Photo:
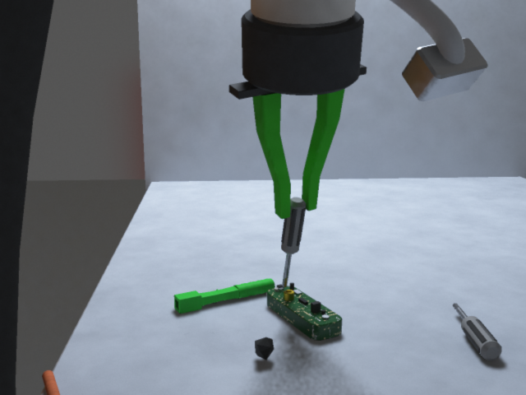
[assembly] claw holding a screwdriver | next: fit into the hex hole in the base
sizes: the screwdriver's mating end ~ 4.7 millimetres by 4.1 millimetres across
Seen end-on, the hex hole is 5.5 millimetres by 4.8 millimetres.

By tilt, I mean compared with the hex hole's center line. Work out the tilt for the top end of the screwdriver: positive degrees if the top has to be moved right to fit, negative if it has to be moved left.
-6°

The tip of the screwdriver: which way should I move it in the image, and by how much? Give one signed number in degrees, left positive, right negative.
-6°

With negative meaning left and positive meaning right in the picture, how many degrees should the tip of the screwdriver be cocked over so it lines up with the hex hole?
6°

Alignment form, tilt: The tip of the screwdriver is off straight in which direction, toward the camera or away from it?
The tip is off straight by 13° away from the camera.

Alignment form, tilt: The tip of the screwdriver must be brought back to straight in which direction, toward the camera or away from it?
The tip must be brought back 13° toward the camera.

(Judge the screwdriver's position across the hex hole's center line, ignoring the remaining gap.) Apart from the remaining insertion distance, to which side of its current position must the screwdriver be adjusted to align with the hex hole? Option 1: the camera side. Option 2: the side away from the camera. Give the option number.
1

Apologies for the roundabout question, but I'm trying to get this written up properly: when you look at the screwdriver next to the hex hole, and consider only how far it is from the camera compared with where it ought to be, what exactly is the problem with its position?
It's too far from the camera

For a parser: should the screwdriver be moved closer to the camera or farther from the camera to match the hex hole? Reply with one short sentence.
It should be moved closer to the camera.

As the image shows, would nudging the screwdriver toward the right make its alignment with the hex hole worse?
No
